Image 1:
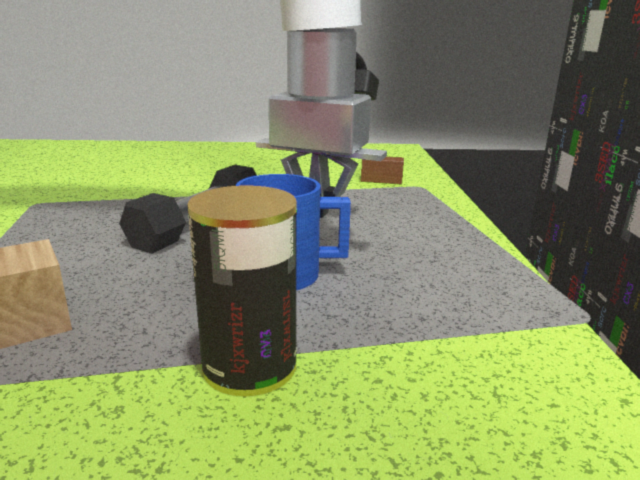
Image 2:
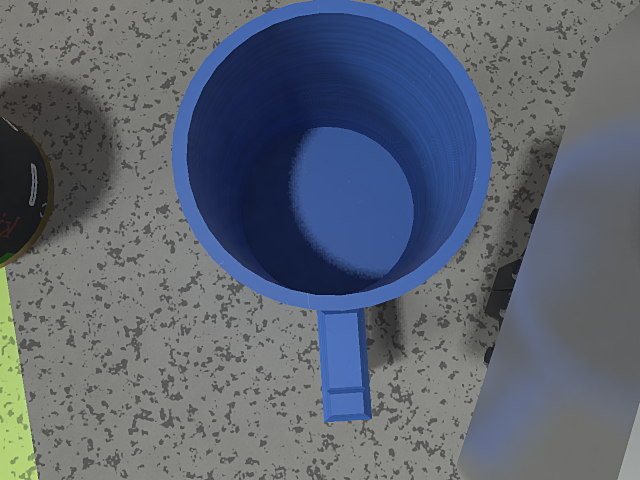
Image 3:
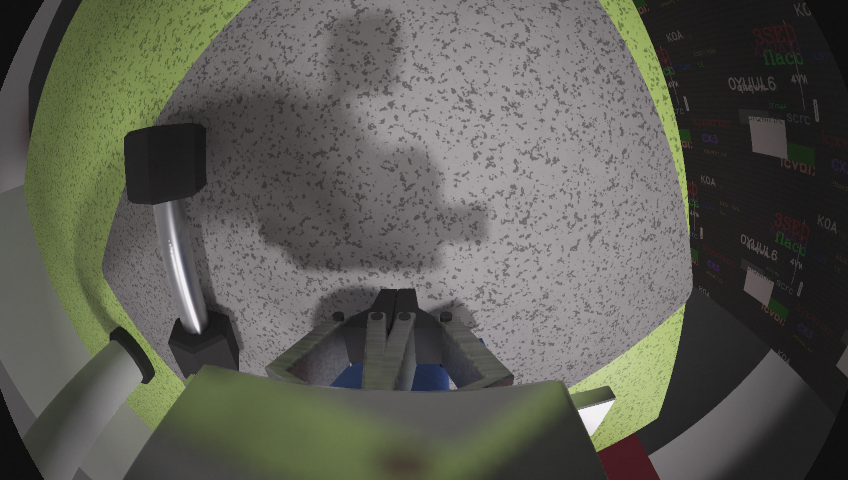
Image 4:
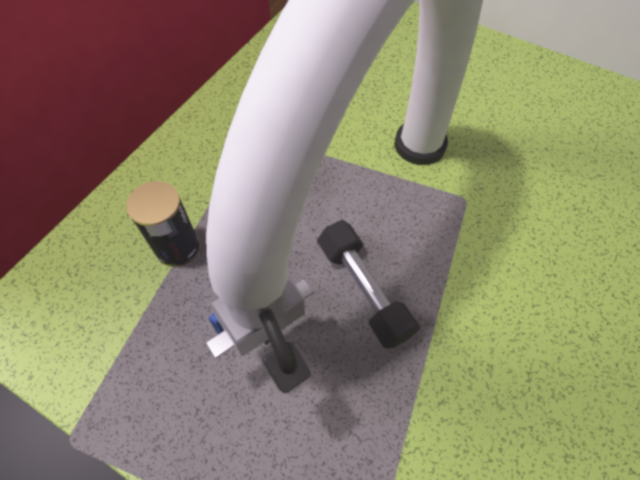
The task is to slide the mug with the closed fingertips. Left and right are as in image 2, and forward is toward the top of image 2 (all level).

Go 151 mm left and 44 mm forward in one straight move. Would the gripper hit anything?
Yes.
